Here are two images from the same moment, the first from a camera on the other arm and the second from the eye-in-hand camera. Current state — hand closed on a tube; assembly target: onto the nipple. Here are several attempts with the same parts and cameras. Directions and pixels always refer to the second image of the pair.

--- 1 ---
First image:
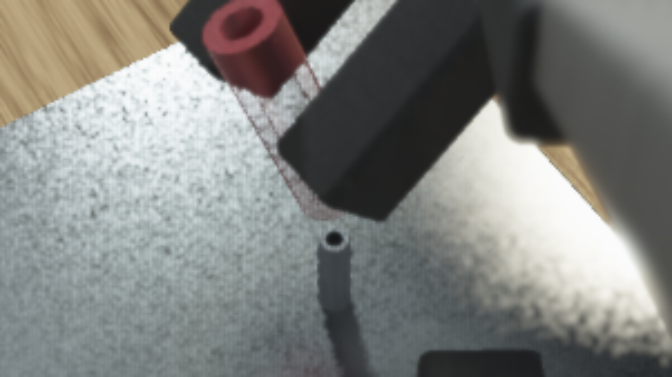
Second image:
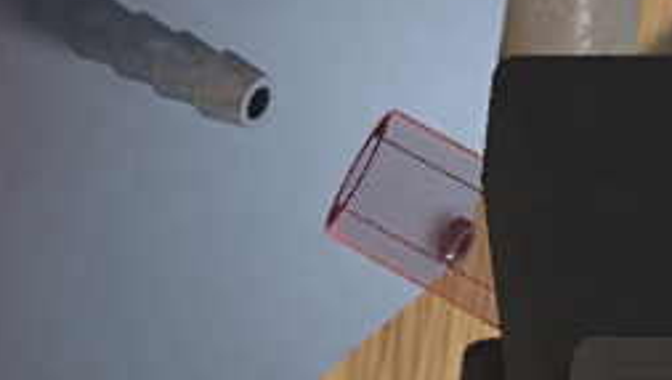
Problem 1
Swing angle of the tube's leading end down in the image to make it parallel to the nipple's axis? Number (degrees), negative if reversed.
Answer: 3

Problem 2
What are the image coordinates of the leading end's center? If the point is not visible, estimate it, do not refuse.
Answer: (358, 170)

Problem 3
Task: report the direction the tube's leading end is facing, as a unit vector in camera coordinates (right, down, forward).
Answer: [-0.86, -0.49, 0.13]

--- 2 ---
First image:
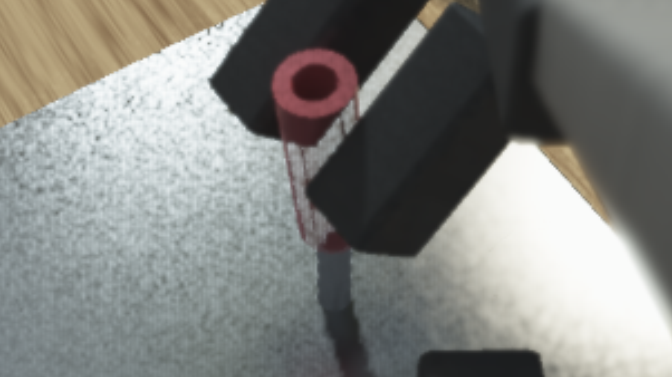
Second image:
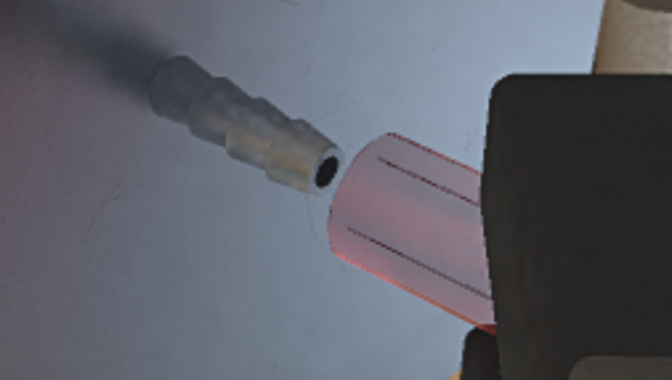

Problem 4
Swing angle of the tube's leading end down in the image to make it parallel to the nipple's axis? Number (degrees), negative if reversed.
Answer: -3

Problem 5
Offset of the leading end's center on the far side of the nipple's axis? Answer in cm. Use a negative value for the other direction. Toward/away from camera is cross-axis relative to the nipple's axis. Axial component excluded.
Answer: 0.01

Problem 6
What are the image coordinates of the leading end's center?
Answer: (365, 194)

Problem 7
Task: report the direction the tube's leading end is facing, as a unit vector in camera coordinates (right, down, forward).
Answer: [-0.78, -0.42, 0.47]

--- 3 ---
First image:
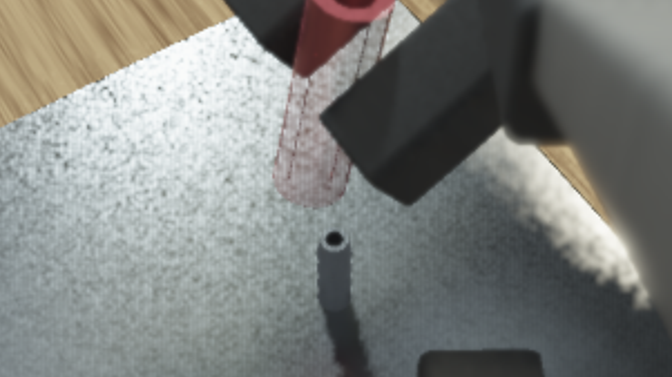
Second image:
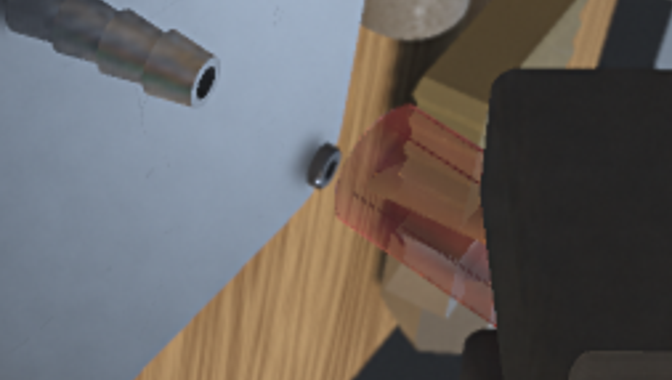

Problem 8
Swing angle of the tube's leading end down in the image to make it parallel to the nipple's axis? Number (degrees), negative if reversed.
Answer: 8

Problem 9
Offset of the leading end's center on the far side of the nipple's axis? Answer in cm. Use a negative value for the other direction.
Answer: 0.30

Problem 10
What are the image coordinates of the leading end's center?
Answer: (376, 162)

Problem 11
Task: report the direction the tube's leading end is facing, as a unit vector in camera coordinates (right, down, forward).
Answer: [-0.72, -0.53, 0.44]

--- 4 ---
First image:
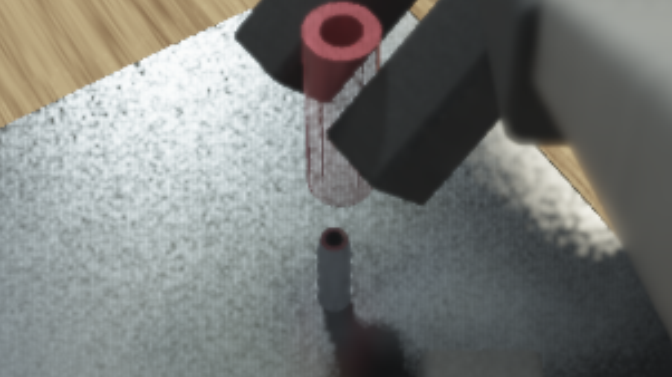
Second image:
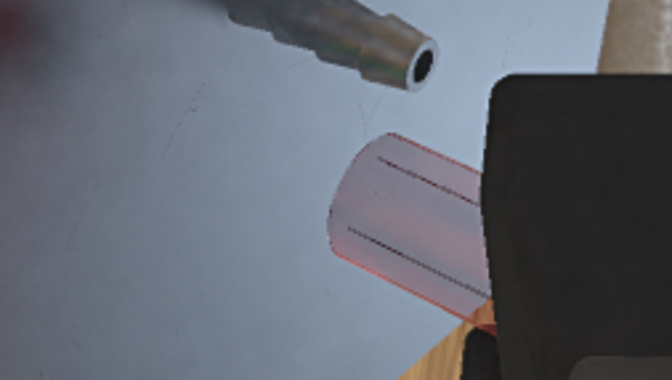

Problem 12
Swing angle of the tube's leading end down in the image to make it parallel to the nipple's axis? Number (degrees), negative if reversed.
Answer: 0

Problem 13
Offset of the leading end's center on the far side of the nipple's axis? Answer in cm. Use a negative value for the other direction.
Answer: -0.01

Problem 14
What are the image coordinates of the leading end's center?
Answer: (365, 194)

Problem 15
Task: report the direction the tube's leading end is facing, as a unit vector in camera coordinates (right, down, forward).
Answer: [-0.78, -0.42, 0.47]

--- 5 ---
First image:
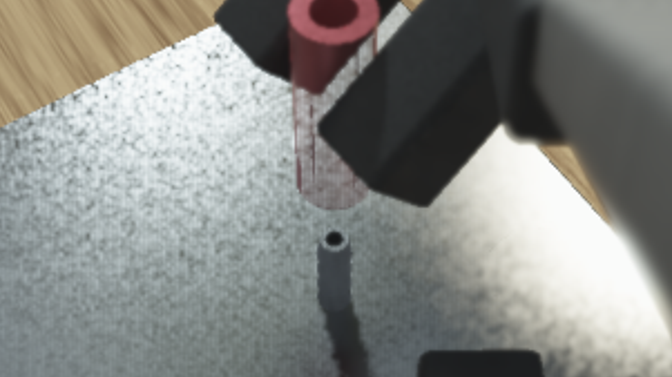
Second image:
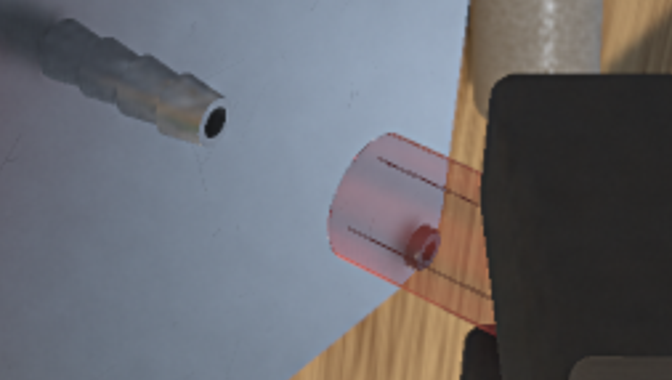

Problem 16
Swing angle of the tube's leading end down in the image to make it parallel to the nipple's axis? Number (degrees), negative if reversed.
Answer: 0

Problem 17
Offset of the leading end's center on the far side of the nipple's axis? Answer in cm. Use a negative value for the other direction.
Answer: 0.00

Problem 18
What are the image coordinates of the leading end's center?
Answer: (365, 194)

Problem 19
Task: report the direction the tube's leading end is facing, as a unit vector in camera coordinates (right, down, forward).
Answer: [-0.78, -0.42, 0.47]
